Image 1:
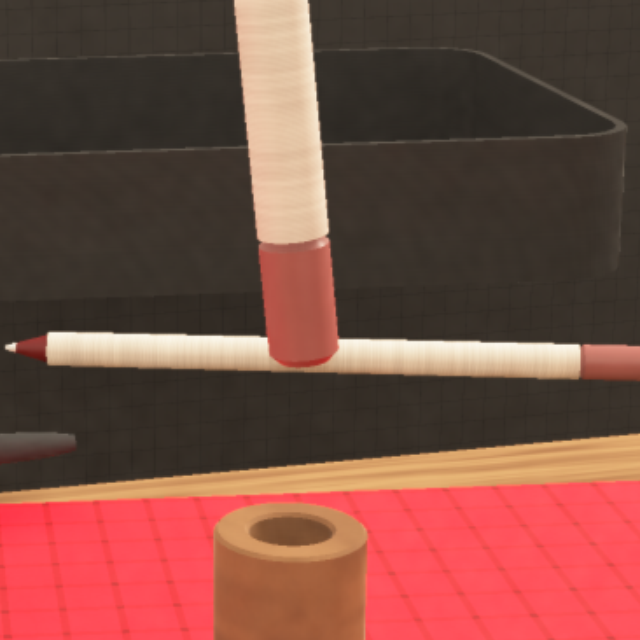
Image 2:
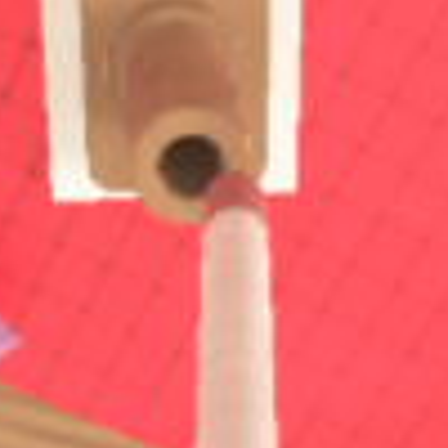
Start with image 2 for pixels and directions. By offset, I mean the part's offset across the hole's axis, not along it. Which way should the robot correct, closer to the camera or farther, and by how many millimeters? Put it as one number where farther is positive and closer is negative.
+2 mm

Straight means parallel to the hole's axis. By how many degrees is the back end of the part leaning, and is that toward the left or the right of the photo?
4°, toward the left.

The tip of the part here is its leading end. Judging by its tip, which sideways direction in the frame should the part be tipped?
Left

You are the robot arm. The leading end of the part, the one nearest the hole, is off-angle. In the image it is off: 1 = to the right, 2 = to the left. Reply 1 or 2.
1

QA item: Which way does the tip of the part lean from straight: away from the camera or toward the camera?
The tip leans 4° away from the camera.

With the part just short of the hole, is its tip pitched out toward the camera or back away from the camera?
Back away from the camera

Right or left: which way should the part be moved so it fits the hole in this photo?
left

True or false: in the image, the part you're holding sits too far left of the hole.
False

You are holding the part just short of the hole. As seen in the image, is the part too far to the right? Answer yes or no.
Yes
